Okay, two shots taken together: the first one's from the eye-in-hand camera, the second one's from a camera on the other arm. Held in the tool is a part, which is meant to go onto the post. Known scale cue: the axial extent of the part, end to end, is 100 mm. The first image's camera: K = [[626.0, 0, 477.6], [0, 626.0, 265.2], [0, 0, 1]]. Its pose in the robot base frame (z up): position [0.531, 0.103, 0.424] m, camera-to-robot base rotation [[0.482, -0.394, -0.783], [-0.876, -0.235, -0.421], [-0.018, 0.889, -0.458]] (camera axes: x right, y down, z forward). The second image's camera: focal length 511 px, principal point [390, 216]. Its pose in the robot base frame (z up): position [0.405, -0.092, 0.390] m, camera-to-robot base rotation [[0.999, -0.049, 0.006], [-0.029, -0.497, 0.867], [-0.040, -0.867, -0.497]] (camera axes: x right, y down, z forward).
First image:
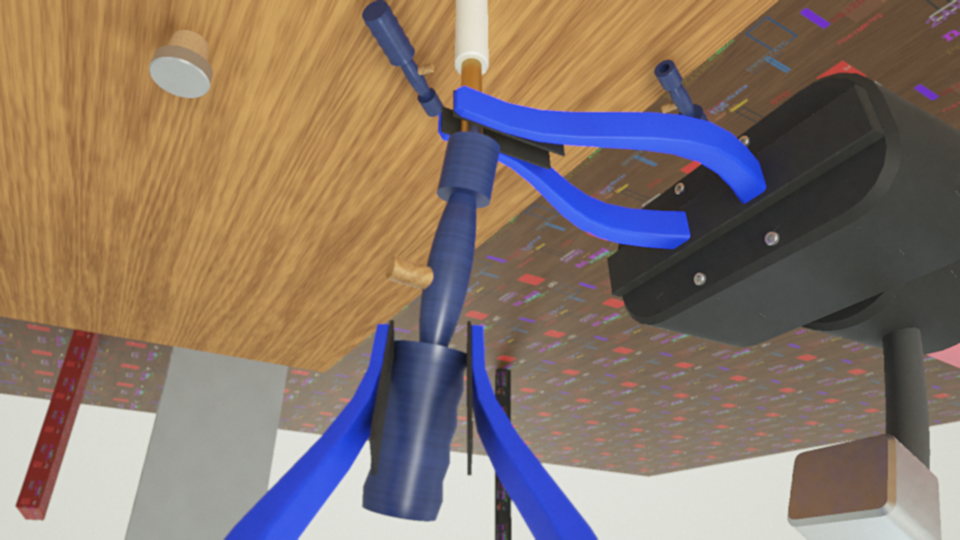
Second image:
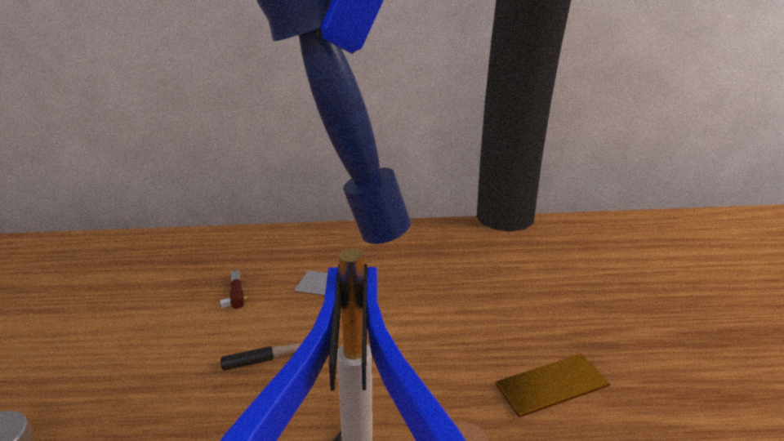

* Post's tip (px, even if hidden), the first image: [471, 154]
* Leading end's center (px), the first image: [474, 143]
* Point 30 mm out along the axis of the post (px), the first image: [470, 237]
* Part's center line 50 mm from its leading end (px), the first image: [439, 314]
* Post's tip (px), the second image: [351, 254]
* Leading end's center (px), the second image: [386, 229]
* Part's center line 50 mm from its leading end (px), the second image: [325, 63]
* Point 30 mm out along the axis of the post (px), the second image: [347, 159]
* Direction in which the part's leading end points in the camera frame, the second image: [0.30, 0.84, 0.44]
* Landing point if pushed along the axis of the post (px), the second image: [386, 246]
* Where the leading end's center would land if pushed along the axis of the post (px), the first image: [474, 128]
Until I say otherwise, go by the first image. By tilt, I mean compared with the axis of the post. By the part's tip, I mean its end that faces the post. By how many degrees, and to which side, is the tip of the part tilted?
10° to the right
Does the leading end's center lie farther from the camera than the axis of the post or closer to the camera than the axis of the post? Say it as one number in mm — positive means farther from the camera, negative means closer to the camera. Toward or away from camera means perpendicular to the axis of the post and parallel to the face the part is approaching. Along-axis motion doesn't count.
-11.4
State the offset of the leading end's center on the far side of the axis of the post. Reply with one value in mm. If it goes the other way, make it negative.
-11.4
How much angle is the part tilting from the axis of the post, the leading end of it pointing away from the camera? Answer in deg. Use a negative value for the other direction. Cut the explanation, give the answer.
-15
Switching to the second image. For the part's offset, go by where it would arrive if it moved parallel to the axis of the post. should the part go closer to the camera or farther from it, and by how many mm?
closer to the camera, 4.5 mm
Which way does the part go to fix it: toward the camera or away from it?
Toward the camera, 4.5 mm.
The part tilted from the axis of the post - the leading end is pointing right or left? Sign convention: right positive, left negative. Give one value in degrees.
+18
